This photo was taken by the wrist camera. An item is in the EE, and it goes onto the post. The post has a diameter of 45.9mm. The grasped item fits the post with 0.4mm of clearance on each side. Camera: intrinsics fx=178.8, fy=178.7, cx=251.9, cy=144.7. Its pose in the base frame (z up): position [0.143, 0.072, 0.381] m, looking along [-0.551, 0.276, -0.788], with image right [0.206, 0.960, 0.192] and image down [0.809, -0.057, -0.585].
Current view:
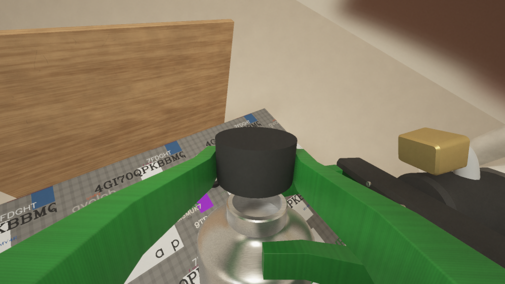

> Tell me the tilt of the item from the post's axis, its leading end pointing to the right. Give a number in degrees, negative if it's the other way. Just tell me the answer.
0
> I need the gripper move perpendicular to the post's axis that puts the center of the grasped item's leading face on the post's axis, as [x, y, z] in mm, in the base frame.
[-4.3, 4.3, -3.3]
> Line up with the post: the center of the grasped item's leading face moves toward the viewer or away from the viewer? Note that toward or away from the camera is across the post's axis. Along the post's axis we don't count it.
Away
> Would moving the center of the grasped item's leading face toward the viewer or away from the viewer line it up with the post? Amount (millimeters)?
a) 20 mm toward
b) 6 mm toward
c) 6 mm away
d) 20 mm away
c
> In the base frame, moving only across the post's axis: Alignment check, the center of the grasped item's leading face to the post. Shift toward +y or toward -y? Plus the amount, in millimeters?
4 mm +y
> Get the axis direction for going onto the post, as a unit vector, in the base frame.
[0.61, 0.00, -0.79]
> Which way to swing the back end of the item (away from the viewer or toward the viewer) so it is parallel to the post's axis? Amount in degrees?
2° away
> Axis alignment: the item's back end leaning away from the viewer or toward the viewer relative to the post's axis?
Toward
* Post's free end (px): (257, 200)
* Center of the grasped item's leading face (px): (254, 175)
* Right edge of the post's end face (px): (286, 201)
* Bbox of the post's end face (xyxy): [227, 185, 286, 220]
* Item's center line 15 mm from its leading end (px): (255, 155)
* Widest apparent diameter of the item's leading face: 76 px
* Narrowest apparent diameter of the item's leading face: 38 px
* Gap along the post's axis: 23 mm
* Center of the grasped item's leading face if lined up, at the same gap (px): (258, 172)
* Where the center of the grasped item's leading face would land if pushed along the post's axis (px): (253, 205)
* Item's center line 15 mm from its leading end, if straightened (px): (255, 155)
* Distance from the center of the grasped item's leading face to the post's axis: 7 mm
